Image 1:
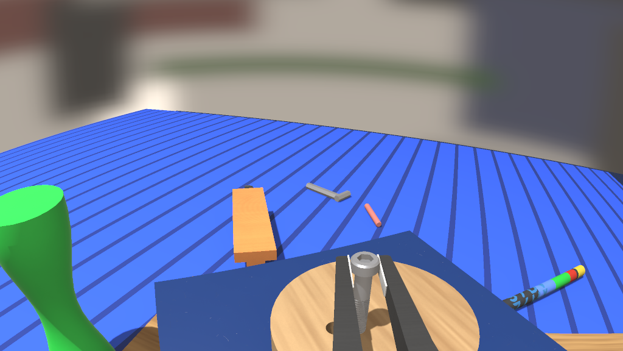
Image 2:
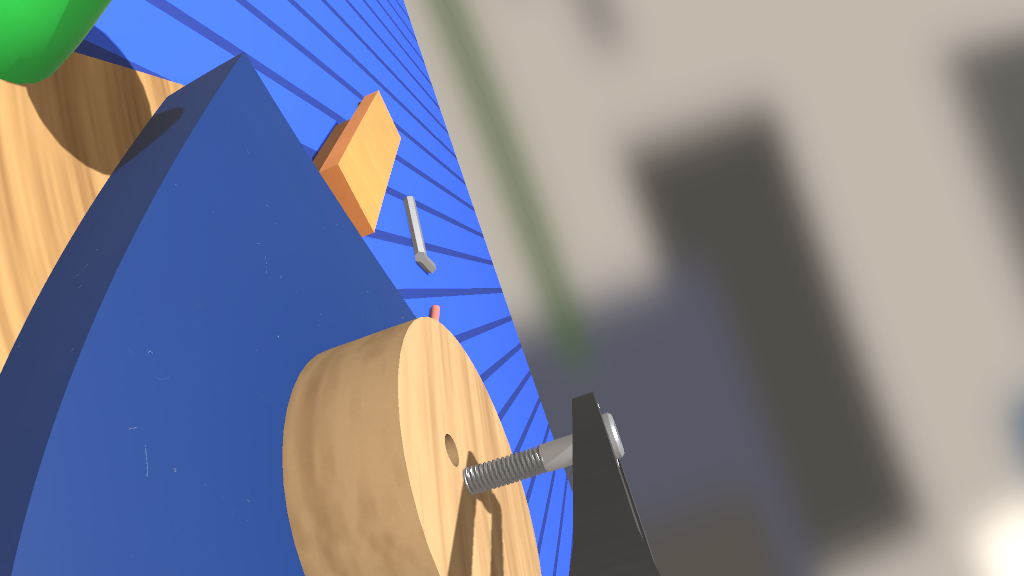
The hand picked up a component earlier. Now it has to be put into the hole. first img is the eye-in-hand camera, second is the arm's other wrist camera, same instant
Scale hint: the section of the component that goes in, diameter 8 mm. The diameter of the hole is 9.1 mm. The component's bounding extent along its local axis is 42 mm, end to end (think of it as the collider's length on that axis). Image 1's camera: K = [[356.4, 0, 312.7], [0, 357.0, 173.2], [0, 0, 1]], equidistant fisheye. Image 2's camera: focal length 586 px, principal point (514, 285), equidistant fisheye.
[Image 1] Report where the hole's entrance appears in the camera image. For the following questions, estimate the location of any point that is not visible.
(335, 328)
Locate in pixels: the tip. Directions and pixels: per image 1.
(357, 328)
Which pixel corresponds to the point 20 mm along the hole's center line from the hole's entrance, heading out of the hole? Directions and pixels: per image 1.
(337, 297)
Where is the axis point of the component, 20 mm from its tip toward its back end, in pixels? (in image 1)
(361, 298)
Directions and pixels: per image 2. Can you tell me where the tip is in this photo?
(468, 481)
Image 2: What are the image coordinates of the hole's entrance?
(452, 450)
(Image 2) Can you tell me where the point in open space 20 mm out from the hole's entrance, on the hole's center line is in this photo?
(523, 428)
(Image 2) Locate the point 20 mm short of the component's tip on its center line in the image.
(538, 460)
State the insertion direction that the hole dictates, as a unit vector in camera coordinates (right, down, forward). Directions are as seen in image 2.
[-0.94, 0.33, 0.12]
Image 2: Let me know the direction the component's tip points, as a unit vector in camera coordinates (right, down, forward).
[-0.93, 0.35, 0.12]
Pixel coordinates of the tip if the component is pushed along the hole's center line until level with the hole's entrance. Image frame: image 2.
(467, 481)
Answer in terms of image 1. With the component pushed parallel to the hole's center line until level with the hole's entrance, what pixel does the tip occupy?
(357, 329)
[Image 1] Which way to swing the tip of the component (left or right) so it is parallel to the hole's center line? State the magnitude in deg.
left, 1°
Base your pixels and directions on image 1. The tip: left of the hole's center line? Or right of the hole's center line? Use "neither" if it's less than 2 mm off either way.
right
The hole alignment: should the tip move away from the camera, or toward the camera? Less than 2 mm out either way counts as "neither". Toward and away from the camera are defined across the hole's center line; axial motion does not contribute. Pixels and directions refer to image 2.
toward
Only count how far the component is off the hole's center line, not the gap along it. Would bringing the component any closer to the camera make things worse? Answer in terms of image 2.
No
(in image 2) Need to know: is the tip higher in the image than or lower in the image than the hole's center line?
lower
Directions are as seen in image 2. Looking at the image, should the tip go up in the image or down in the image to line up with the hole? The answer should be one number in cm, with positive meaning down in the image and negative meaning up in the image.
-0.94
